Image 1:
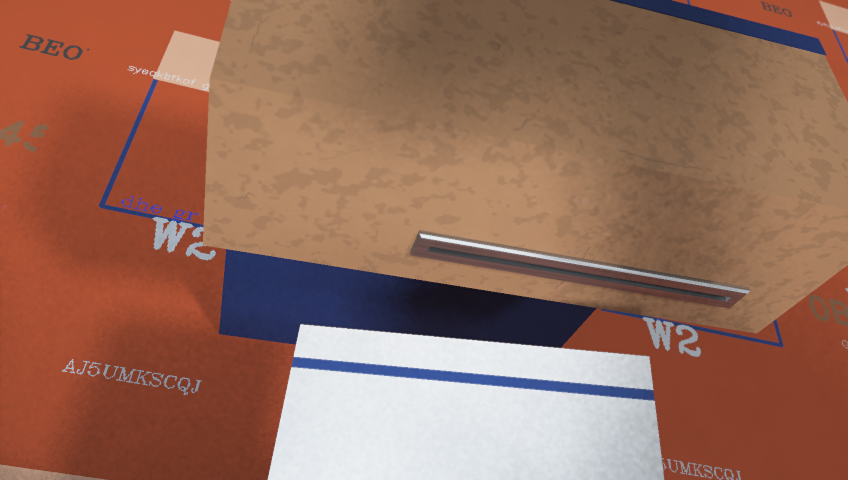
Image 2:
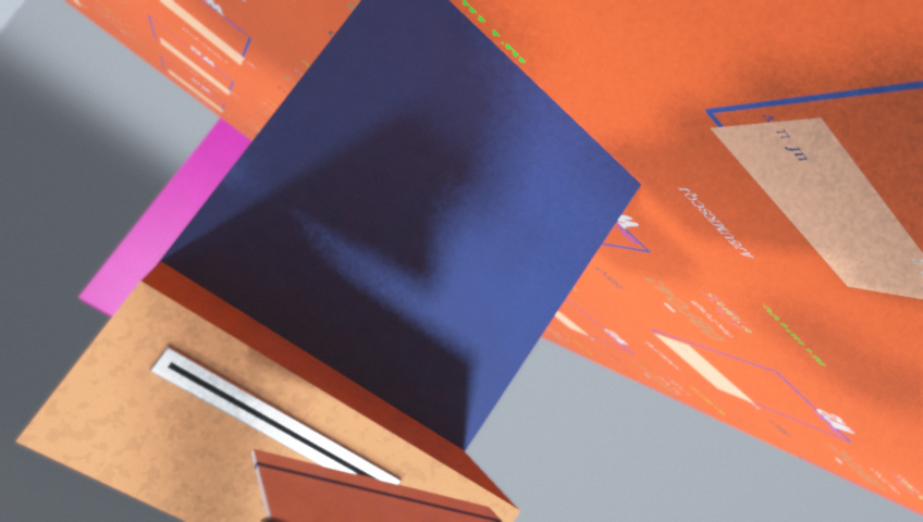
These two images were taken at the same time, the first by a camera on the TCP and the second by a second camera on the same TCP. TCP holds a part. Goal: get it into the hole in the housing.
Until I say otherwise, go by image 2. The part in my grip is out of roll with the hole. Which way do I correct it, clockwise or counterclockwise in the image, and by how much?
Clockwise, by 13°.

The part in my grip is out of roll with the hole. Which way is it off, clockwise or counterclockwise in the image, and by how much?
Counterclockwise, by 13°.

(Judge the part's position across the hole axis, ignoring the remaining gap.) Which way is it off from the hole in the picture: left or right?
Right

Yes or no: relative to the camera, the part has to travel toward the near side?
Yes

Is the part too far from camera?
Yes

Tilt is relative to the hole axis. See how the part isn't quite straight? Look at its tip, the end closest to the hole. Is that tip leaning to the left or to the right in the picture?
Left

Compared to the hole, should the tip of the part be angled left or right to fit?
Right.

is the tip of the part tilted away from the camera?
no

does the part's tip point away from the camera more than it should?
no

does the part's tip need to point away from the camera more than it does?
yes
